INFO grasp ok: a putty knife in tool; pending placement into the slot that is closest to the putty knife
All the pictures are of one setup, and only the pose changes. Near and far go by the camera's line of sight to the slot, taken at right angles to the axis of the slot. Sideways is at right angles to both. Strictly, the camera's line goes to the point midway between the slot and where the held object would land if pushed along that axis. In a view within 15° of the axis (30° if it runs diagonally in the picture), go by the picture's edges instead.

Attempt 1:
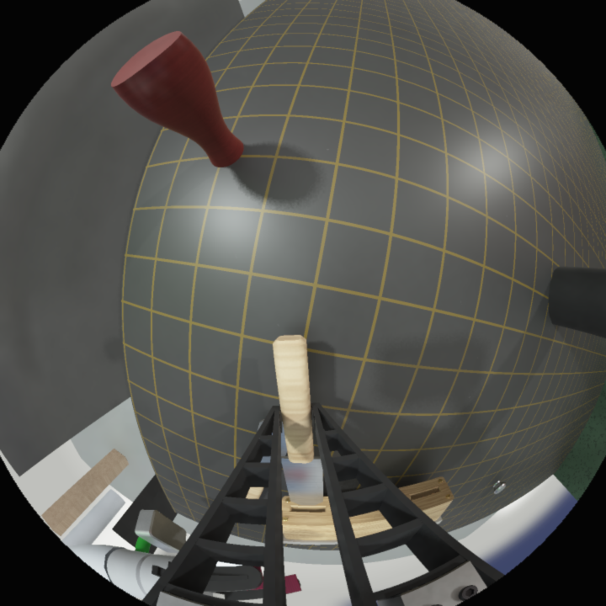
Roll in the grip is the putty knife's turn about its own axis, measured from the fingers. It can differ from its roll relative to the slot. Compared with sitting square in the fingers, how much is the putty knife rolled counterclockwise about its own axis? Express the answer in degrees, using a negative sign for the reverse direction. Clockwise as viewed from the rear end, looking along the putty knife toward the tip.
-9
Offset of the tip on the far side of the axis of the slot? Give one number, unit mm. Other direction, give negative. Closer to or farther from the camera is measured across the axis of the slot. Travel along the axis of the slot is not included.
0.0
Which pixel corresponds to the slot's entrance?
(307, 509)
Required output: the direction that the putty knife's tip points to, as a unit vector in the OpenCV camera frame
[0.07, 0.99, 0.12]

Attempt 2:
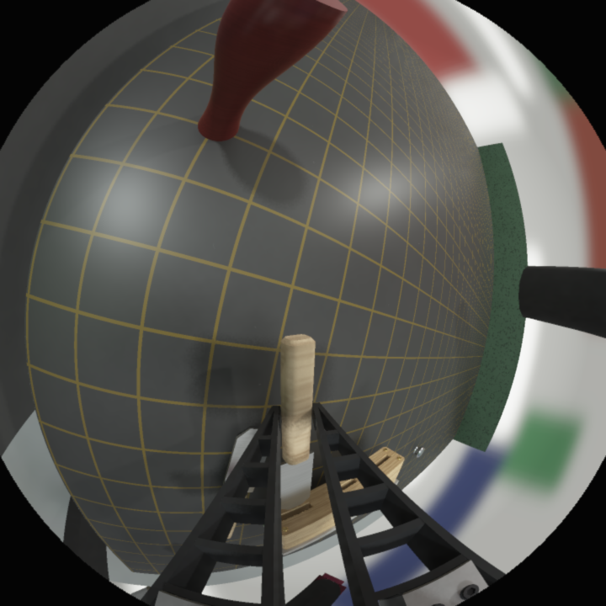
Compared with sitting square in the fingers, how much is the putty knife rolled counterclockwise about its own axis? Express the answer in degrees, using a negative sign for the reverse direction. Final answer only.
28
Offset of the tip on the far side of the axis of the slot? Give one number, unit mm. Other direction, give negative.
0.6
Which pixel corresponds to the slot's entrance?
(296, 511)
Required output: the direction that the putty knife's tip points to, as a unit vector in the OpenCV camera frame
[-0.03, 0.99, 0.10]

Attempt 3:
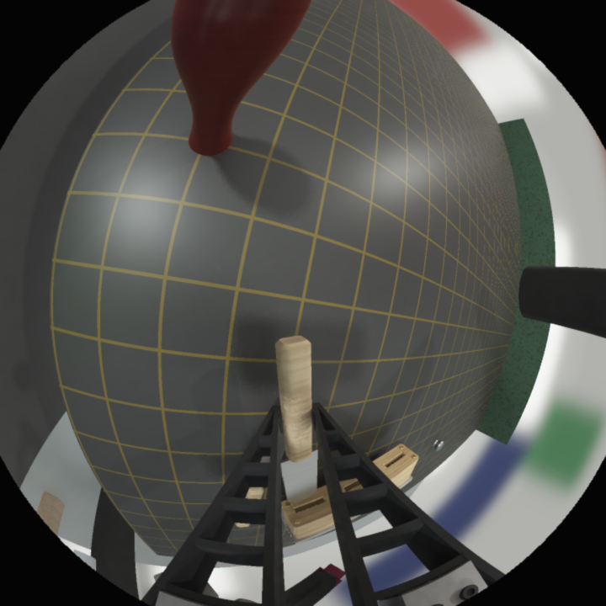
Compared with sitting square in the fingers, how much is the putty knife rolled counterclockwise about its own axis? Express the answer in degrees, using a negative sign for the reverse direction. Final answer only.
22
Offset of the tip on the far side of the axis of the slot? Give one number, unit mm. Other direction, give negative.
-2.5
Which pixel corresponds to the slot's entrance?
(309, 504)
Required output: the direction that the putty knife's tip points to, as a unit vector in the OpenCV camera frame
[0.03, 0.98, 0.18]

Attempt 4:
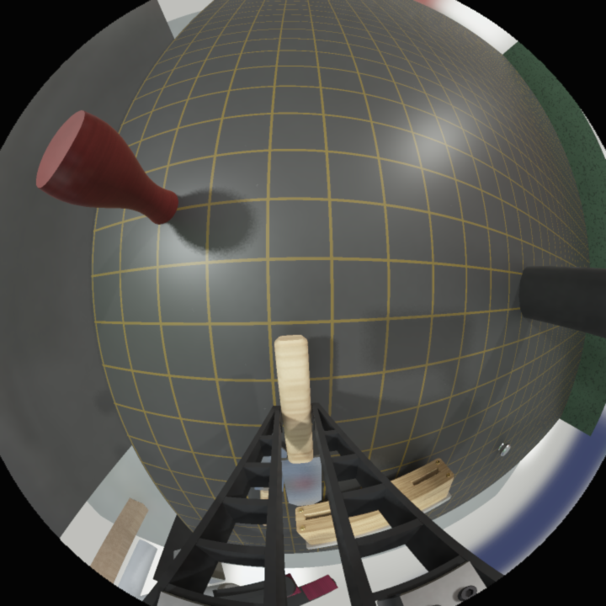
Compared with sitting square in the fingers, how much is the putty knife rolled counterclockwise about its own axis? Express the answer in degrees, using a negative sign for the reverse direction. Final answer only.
1
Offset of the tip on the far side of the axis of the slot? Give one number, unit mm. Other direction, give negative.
-0.5
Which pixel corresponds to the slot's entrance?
(320, 514)
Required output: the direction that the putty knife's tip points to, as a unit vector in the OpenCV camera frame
[0.05, 0.99, 0.12]

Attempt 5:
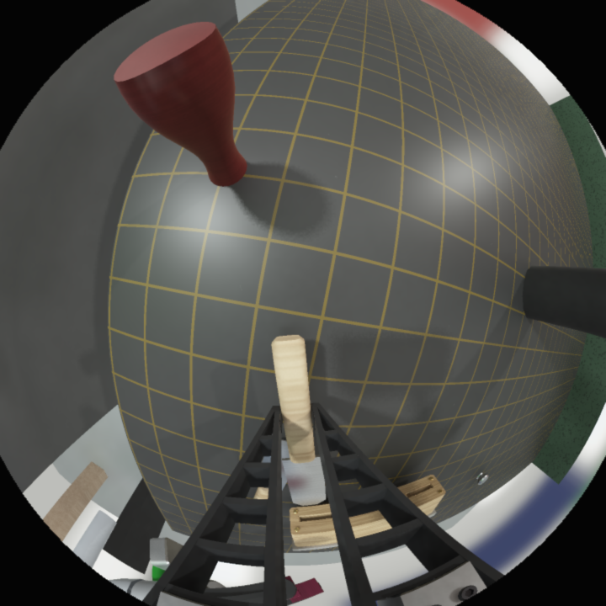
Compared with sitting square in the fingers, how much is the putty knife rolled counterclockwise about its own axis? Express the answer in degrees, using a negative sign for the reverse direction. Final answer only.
0
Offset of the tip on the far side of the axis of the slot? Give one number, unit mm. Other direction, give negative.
0.5
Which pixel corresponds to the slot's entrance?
(315, 517)
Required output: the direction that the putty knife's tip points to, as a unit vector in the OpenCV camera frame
[0.09, 0.99, 0.12]

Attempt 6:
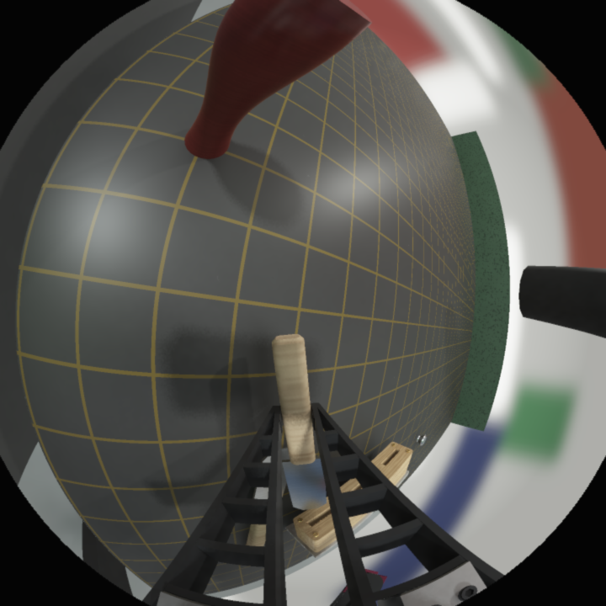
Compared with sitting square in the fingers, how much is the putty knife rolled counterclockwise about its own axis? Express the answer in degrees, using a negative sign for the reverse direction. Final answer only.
0
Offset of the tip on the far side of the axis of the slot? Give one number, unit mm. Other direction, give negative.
-2.9
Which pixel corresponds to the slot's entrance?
(322, 515)
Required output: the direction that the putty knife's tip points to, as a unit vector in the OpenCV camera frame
[0.09, 0.99, 0.08]
